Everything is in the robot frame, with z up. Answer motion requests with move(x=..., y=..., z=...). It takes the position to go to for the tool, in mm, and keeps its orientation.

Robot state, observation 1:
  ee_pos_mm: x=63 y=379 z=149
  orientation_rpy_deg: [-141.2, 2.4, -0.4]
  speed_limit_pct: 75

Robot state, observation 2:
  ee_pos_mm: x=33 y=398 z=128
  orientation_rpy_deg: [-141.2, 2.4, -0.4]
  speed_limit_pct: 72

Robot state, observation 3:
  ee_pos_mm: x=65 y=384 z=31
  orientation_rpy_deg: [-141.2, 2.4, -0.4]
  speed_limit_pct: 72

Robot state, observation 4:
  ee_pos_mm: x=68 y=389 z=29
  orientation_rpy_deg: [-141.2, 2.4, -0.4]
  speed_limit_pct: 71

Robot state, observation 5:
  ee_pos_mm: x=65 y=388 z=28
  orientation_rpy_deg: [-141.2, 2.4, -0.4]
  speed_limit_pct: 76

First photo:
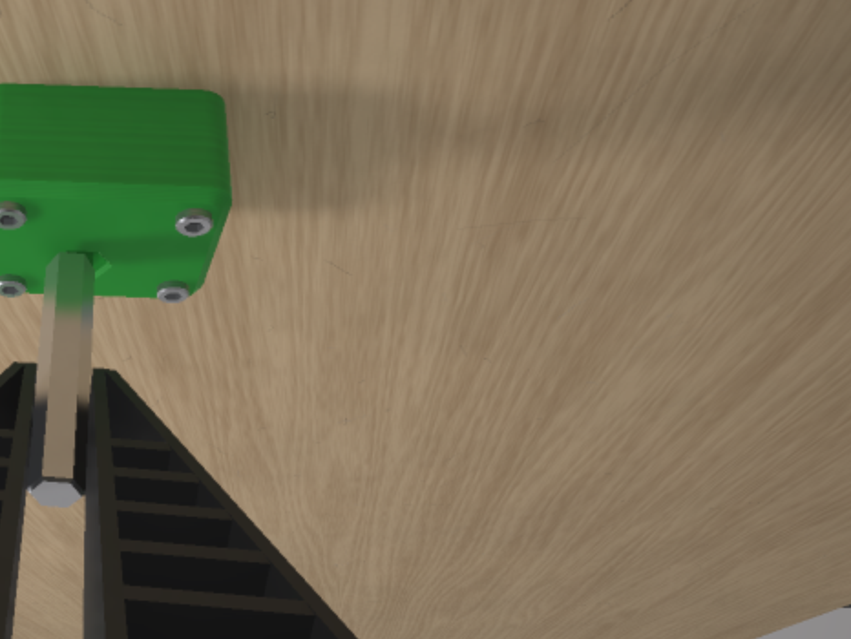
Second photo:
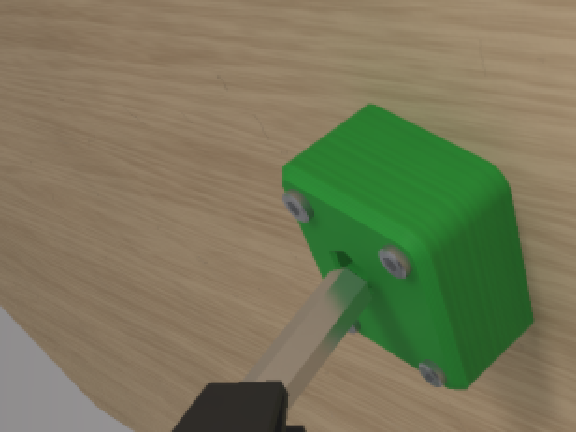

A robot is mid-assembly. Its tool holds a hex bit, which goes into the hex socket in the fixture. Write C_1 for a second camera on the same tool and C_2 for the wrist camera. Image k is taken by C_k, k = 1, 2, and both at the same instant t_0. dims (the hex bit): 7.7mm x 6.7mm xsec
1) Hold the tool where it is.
move(x=65, y=388, z=28)

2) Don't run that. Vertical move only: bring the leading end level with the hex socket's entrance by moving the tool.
move(x=65, y=388, z=25)
